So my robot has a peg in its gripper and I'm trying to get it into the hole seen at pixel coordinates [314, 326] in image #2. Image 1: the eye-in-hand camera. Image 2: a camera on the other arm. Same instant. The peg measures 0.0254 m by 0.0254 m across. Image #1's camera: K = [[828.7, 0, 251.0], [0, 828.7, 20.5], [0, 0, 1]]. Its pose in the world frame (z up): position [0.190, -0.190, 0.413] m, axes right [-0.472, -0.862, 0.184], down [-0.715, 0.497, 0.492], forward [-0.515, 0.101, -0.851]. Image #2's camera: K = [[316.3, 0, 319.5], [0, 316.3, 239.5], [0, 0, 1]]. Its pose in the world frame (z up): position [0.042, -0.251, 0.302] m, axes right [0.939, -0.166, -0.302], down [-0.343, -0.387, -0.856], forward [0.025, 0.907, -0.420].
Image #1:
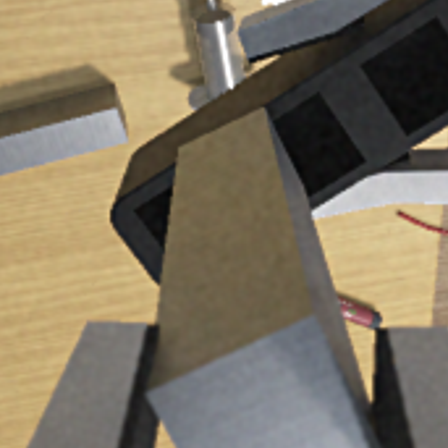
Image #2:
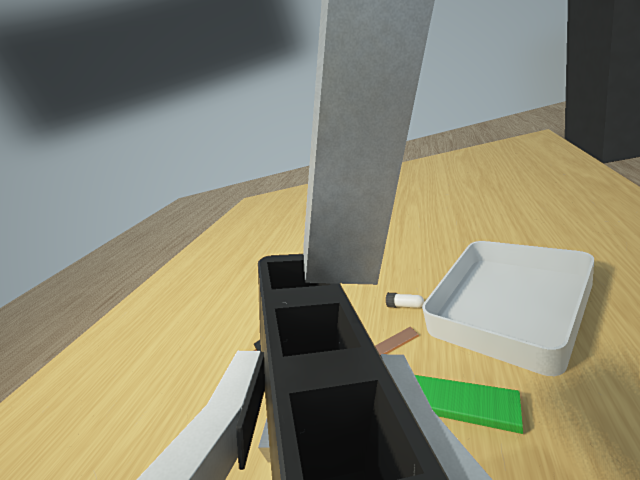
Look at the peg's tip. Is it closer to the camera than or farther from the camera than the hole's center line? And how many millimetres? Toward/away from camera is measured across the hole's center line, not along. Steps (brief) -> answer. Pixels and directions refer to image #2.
Image #2: tip at [337, 264], hole at [314, 326]
Image #1: tip at [241, 167], hole at [305, 150]
Let g be the gap along the axis, d the offset away from image #2's camera, and s the offset to the right in image #2
s ≈ 6.7 mm
In image #2 it looks 23.1 mm out along the axis: 0.79 g + 0.61 d - 0.02 s = 23.1
In image #1 it looks -17.8 mm across the axis (right is positive): -0.99 d - 0.12 s = -17.8
Solving: g = 16.2 mm, d = 17.2 mm
So: farther, 17.2 mm

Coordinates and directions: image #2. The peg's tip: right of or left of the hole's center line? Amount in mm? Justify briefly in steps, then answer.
Tip at [337, 264], hole at [314, 326]
Gap along the axis ≈ 16.1 mm
Pushed straight in, it lands at [334, 300]
Its miss has a component of 17.8 px right
Scale that way ≈ 2.65 px/mm
Offset = 17.8 / 2.65 = 6.7 mm
So: right, 6.7 mm

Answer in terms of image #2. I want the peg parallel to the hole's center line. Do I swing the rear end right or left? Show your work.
Tip at [337, 264]
50 mm back along its center line: [355, 127]
If it were straight, that would be at [348, 126]
The difference has a component of 6.5 px right
At about 3.15 px/mm, that's 6.5 / 3.15 = 2.1 mm
Its rear end leans asin(2.1 / 50) = 2° that way, so its tip points left
So: left

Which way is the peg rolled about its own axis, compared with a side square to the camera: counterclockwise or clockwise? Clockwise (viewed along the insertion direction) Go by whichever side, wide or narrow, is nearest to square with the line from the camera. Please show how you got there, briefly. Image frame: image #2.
Across its tip, its midline runs from [304, 263] to [369, 266]
Square to the camera, that would run from [304, 260] to [370, 269]
So it's rolled about 11° counterclockwise
So: counterclockwise

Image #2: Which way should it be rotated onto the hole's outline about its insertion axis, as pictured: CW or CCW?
CCW

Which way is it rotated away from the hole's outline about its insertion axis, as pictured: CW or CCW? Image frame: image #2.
CW

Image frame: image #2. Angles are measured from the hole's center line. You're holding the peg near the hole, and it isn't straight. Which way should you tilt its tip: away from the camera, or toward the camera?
toward

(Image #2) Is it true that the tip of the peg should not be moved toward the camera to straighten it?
No

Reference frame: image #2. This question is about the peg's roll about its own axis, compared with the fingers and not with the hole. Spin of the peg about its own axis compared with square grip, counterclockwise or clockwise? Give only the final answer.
counterclockwise
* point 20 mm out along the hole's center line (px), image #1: [310, 177]
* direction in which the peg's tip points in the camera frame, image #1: [-0.05, -0.15, 0.99]
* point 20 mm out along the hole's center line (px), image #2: [317, 276]
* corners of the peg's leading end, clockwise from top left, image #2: [303, 248], [363, 250], [377, 284], [305, 282]
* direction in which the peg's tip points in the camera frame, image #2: [-0.09, 0.90, 0.44]
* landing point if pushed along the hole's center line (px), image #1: [242, 146]

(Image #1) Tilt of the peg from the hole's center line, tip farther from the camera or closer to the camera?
farther

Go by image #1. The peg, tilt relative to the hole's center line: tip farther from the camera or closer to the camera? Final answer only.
farther

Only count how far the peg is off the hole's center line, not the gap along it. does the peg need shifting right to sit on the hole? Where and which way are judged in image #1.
yes

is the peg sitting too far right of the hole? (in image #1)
no
